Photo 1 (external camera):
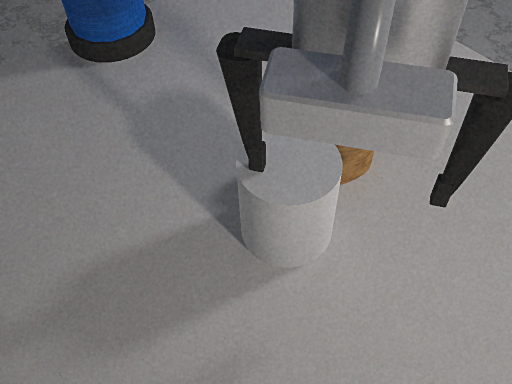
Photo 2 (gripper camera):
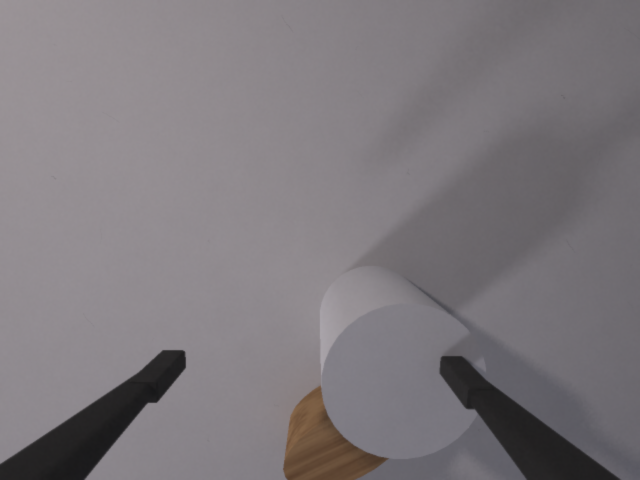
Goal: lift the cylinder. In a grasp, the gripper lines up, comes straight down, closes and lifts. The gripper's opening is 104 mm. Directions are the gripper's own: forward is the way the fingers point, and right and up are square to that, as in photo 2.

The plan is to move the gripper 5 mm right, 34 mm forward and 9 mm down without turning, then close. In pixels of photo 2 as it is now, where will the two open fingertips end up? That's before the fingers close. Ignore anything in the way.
(225, 342) and (420, 347)

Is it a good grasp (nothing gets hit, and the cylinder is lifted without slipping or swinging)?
No

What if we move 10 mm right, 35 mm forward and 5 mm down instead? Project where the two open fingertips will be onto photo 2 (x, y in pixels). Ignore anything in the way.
(234, 335) and (429, 339)

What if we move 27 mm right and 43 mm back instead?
(216, 447) and (610, 454)

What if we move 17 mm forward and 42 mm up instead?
(201, 250) and (430, 256)

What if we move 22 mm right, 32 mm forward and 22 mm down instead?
(256, 368) and (452, 372)

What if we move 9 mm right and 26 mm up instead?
(206, 298) and (465, 304)

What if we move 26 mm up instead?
(184, 296) and (444, 302)

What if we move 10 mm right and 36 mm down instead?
(212, 441) and (456, 445)

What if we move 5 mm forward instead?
(191, 353) and (434, 358)
